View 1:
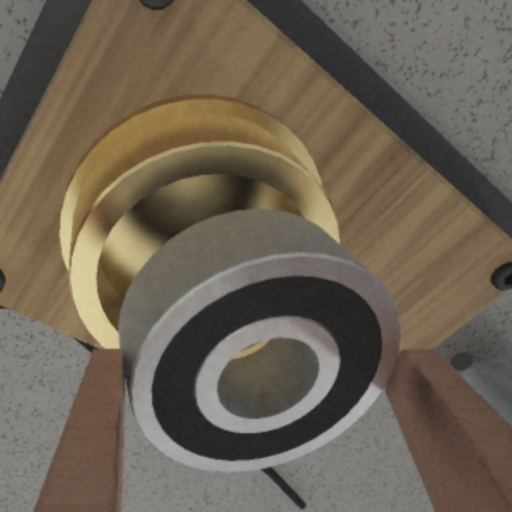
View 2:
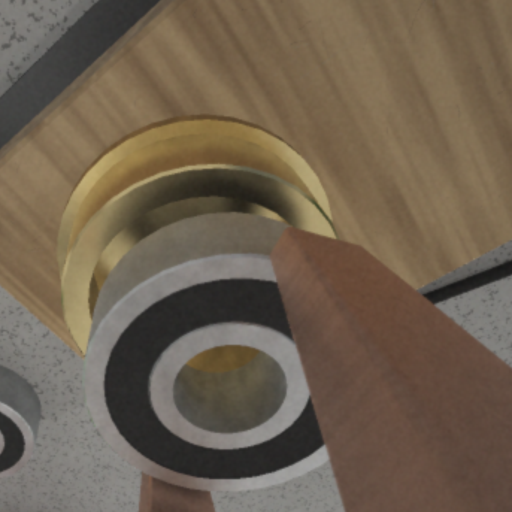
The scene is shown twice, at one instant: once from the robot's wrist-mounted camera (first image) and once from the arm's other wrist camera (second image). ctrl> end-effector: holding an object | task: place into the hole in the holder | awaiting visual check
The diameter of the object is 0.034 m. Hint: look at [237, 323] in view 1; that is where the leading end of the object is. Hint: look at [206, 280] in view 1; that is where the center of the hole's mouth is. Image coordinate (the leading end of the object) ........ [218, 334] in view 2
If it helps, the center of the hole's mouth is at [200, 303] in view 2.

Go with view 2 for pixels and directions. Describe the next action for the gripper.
Tilt the object's back end 6 deg away from the camera, pivoting on its leading end. Shift the object 1.5 mm left and 2.1 mm away from the camera. Then guide it straight in.
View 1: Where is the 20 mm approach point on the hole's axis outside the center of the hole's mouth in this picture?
[233, 368]
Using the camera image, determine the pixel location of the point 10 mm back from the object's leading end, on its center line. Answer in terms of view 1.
[261, 368]
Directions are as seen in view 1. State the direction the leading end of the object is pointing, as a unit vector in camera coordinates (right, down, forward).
[-0.17, -0.56, 0.81]
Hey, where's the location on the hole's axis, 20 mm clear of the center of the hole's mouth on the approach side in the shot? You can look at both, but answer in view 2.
[218, 394]
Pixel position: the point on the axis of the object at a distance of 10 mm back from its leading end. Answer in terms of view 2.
[226, 379]
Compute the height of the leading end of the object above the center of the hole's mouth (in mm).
10.8 mm
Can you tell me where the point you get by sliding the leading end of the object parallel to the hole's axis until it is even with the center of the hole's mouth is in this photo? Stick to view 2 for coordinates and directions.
[208, 290]
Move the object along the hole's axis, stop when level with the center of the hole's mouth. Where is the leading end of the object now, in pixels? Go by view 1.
[222, 280]
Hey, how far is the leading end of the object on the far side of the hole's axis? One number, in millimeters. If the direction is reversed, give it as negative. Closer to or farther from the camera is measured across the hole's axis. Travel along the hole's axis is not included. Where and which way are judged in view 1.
1.1
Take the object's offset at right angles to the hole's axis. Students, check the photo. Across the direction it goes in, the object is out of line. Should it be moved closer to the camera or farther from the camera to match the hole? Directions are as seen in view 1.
Closer
